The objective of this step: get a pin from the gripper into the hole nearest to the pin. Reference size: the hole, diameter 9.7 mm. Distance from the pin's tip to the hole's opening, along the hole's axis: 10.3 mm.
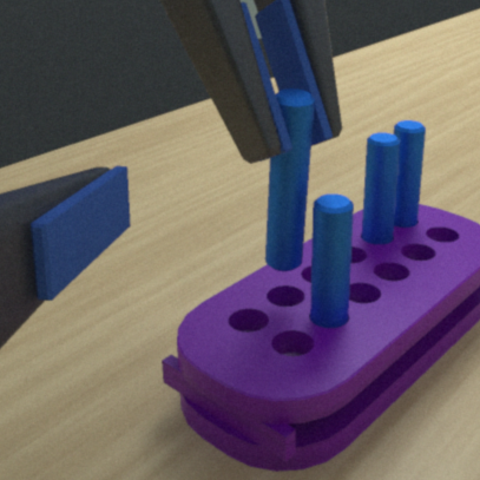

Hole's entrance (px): [285, 295]
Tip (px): [283, 263]
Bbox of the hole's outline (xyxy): [266, 285, 305, 306]
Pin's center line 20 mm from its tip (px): [288, 190]
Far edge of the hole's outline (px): [285, 285]
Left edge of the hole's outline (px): [266, 295]
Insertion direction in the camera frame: [-0.01, 0.91, 0.41]
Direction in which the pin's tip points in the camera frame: [-0.06, 0.88, 0.46]
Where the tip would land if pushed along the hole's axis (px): [283, 298]
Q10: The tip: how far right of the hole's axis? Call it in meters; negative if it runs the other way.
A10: -0.0006
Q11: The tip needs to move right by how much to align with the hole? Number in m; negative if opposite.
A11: +0.0006
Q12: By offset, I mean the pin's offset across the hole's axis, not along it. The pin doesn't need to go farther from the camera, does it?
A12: Yes, it does.
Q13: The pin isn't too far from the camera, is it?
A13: No, it isn't.
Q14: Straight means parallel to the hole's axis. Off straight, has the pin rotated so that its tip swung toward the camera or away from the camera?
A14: Away from the camera
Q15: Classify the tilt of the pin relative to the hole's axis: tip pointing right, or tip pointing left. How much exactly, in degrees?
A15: 2.7° left
